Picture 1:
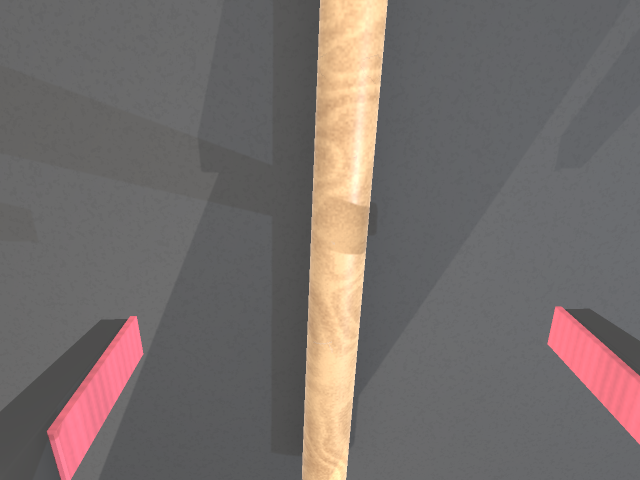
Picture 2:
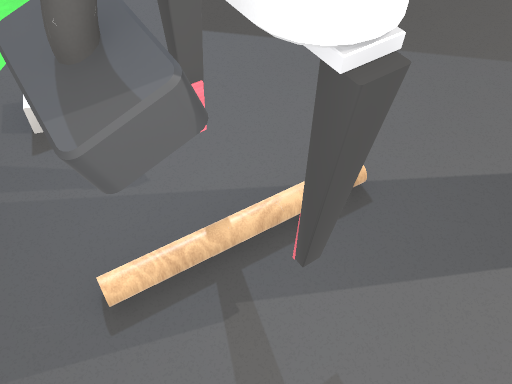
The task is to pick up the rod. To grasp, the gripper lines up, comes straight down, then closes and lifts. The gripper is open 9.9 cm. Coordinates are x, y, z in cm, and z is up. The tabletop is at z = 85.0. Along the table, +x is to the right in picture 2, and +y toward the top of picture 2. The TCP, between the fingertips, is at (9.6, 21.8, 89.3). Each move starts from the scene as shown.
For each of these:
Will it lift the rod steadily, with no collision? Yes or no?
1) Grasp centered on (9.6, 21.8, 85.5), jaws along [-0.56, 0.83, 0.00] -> Yes
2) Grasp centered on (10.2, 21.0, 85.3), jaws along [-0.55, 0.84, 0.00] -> Yes
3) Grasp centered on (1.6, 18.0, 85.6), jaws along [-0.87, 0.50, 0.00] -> No
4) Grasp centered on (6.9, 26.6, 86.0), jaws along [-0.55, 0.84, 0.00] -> No
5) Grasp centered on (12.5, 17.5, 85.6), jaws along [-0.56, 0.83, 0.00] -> No
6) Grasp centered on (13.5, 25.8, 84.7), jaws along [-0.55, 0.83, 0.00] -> No
